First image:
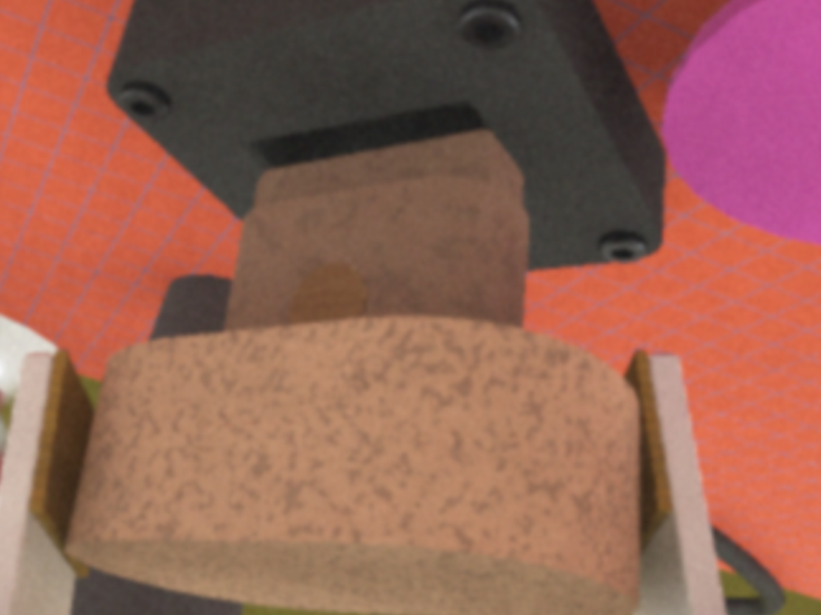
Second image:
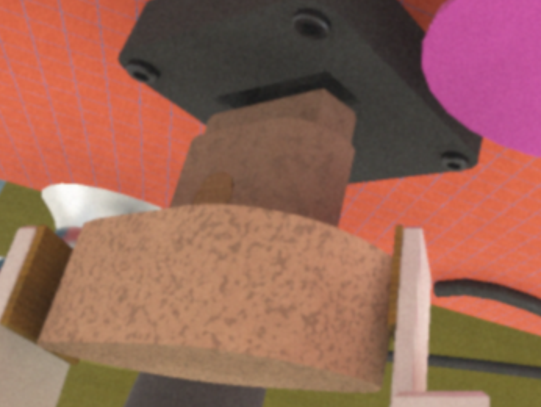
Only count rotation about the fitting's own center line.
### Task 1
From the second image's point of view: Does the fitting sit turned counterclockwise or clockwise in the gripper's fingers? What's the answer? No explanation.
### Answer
counterclockwise
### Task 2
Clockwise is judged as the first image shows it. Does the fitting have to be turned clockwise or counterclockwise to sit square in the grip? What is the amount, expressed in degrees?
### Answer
clockwise, 30°
